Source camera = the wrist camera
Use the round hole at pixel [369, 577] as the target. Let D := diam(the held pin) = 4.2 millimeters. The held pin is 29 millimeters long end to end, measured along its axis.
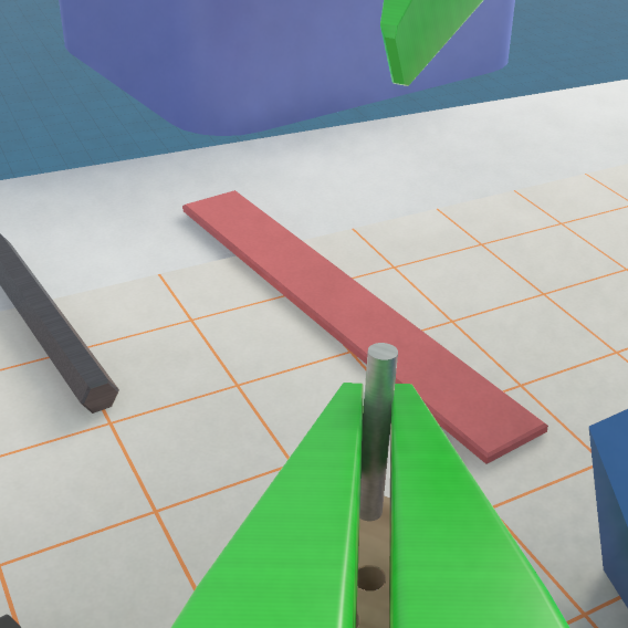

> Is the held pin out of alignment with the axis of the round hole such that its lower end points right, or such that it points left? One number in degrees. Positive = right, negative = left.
-2

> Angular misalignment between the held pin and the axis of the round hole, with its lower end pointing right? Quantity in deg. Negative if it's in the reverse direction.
-2

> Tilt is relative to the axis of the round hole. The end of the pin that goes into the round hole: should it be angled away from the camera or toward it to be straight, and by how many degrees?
Away from the camera, 2°

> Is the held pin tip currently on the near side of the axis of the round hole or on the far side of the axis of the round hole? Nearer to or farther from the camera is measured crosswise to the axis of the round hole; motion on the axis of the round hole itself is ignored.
far side

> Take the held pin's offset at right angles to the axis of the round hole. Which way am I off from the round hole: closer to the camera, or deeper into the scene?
Deeper into the scene.
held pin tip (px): (368, 511)
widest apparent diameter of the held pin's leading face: 27 px
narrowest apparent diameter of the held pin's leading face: 19 px
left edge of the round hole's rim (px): (354, 577)
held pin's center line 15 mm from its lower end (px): (375, 434)
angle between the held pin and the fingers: 94°
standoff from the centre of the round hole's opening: 10.7 mm
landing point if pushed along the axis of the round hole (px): (366, 559)
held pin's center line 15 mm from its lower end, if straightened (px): (372, 436)
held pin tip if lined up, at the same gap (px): (372, 529)
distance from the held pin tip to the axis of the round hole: 3.7 mm
